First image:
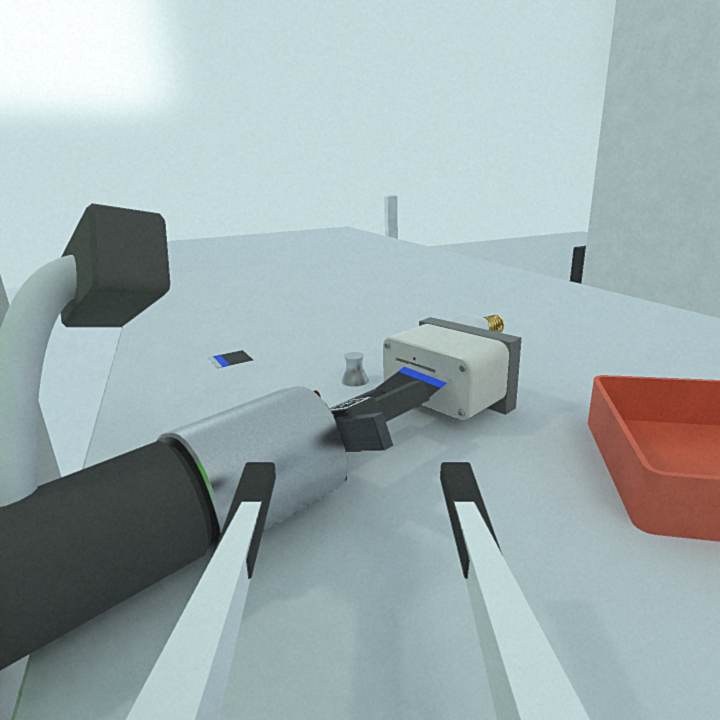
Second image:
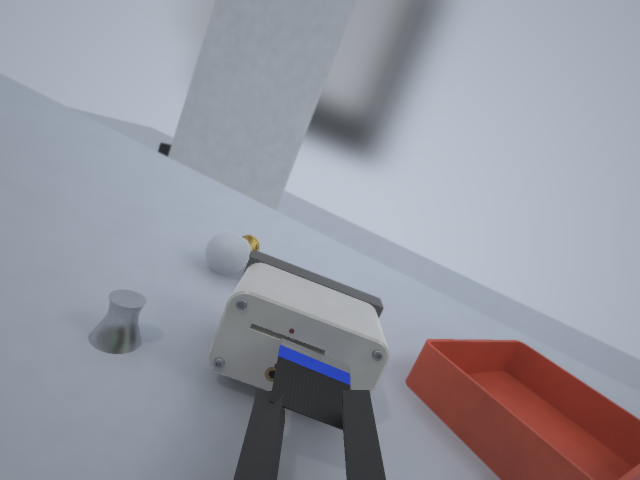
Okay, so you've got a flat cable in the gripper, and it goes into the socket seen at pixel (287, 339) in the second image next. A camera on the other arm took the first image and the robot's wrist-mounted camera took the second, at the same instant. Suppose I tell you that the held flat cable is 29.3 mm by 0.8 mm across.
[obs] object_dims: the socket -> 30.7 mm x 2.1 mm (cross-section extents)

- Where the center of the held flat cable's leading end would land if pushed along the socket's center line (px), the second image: (315, 351)
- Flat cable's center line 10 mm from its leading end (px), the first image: (418, 379)

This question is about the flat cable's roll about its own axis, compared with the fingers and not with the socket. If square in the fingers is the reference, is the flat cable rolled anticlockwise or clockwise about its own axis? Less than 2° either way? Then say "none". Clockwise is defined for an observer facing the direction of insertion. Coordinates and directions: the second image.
Clockwise
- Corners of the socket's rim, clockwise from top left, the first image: (395, 357), (434, 370), (434, 373), (395, 360)
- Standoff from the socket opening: 1 mm
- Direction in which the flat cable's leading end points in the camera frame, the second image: [0.03, -0.42, 0.91]

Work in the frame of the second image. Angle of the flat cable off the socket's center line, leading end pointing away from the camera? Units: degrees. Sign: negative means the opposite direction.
-11

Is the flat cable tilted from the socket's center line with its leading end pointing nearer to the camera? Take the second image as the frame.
Yes
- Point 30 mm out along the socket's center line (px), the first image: (378, 380)
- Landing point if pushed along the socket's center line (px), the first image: (430, 370)

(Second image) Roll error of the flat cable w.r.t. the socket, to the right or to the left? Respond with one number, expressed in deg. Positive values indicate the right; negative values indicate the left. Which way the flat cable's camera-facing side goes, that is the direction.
5
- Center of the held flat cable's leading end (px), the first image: (428, 371)

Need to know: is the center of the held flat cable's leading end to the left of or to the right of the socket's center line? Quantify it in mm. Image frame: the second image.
11 mm right

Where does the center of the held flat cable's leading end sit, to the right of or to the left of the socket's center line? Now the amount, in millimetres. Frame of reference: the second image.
11 mm right
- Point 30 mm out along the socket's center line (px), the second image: (279, 386)

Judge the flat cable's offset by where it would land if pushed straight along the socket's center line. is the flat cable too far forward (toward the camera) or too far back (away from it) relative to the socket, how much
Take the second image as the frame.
too far back, 4 mm

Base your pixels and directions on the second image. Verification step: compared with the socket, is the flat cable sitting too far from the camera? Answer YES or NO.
YES
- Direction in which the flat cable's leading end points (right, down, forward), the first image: [0.68, -0.45, 0.59]
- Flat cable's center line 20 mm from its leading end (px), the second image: (313, 393)
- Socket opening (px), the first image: (414, 365)
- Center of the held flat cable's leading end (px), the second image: (315, 352)

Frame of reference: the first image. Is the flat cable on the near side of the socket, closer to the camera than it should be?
Yes

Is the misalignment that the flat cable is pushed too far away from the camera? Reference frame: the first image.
No
